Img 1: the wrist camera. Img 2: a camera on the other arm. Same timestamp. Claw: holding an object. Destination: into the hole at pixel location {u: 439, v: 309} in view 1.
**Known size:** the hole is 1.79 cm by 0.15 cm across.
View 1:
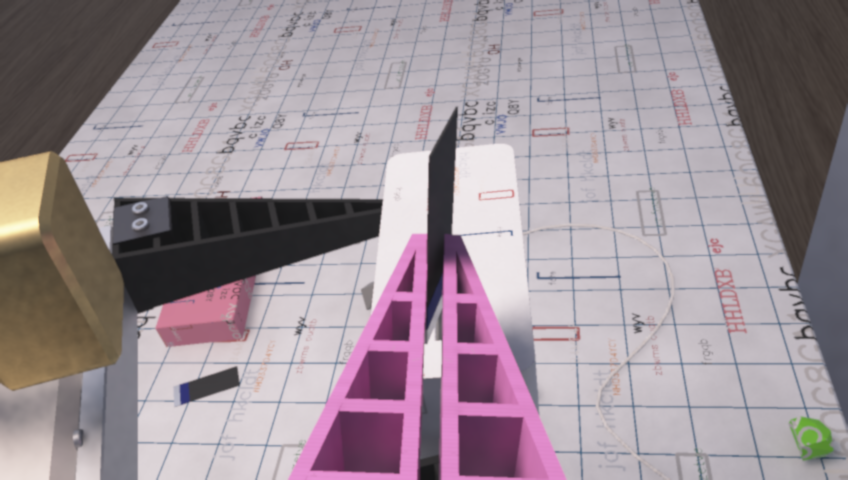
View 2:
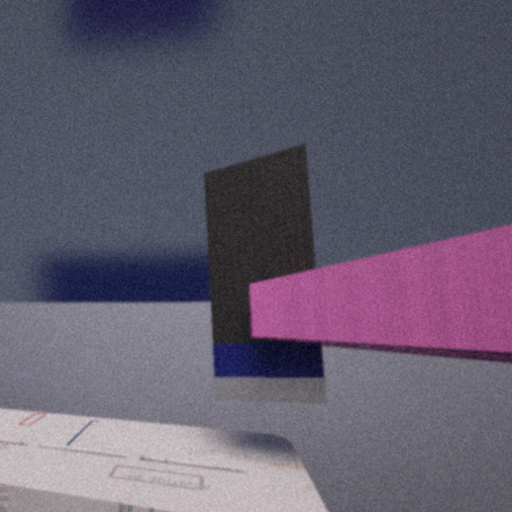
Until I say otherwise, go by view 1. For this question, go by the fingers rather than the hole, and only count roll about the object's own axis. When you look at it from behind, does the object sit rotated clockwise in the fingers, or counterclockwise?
clockwise
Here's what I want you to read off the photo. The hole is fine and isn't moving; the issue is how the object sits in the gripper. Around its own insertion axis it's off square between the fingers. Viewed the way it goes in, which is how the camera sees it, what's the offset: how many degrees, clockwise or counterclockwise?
15 degrees clockwise
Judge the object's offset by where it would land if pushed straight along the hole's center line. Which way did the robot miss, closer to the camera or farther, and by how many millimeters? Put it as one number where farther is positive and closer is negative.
-12.4 mm
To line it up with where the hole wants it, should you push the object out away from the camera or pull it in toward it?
Push out
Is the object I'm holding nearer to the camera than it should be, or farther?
It's nearer than it should be.
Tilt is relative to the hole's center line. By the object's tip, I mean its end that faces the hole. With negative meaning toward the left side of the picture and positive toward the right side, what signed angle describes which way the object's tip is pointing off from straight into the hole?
-9°
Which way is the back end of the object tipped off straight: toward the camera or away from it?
The back end is tipped away from the camera.
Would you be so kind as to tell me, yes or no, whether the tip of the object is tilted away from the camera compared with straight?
No
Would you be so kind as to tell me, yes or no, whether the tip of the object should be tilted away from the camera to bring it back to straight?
Yes
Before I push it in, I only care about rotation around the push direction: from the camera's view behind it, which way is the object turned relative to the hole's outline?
Clockwise
